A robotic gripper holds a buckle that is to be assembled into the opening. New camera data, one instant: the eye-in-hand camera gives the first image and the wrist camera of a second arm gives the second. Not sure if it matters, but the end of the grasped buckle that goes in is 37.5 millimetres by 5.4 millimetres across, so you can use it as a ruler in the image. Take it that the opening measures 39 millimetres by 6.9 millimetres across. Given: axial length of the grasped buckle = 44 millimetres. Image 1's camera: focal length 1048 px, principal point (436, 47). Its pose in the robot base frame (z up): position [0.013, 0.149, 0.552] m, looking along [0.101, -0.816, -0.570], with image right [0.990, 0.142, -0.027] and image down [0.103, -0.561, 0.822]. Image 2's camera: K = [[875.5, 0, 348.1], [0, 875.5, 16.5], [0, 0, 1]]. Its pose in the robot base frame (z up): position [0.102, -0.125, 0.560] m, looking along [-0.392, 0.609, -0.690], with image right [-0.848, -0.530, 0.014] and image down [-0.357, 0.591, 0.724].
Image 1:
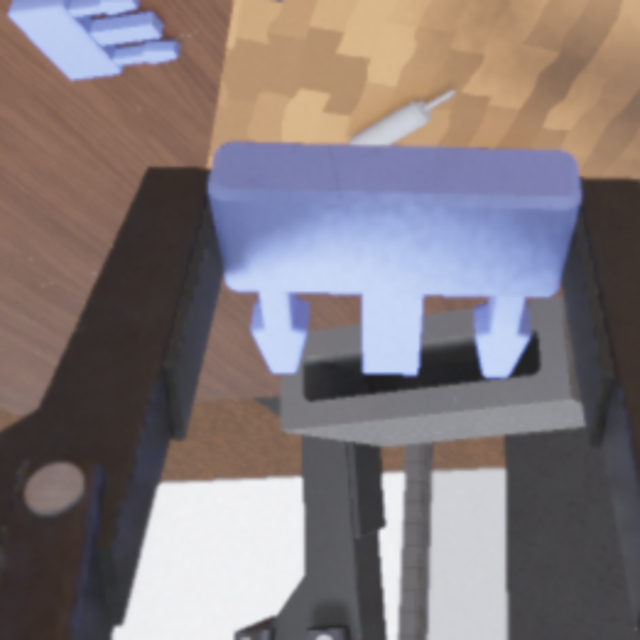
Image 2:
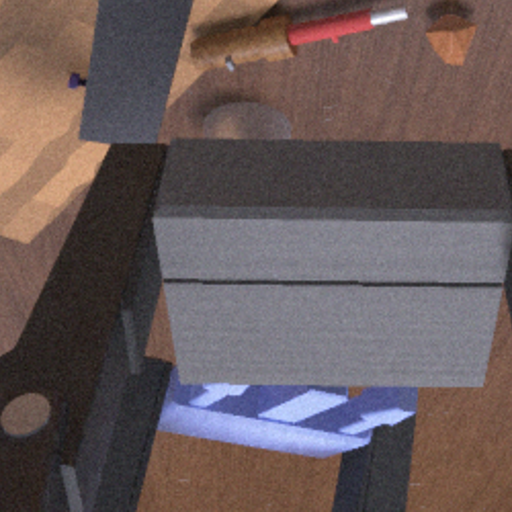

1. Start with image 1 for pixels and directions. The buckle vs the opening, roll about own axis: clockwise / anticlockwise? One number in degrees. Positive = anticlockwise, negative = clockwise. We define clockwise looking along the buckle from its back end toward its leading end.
0
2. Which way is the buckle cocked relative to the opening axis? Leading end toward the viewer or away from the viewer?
Away
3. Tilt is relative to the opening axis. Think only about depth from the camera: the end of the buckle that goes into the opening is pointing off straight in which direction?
Away from the camera
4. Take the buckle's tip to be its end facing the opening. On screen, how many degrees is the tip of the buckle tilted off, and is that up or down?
26°, down
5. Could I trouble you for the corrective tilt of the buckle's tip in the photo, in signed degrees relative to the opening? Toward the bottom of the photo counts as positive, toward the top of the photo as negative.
-26°
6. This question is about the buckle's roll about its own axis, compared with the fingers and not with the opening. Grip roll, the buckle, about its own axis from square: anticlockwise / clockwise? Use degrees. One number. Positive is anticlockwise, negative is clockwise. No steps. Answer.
0
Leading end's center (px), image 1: (390, 357)
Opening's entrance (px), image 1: (416, 365)
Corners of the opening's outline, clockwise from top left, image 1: (302, 357), (537, 325), (542, 374), (302, 402)
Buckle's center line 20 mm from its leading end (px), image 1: (393, 283)
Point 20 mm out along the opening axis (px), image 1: (357, 346)
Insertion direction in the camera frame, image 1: [0.38, 0.38, 0.84]
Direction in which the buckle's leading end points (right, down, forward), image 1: [-0.05, 0.69, 0.72]
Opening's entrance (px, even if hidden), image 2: (332, 343)
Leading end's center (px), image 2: (329, 379)
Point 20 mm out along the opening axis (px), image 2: (331, 410)
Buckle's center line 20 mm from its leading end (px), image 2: (283, 400)
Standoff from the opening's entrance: 10.1 mm
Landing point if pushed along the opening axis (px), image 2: (330, 344)
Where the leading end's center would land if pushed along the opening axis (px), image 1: (418, 366)
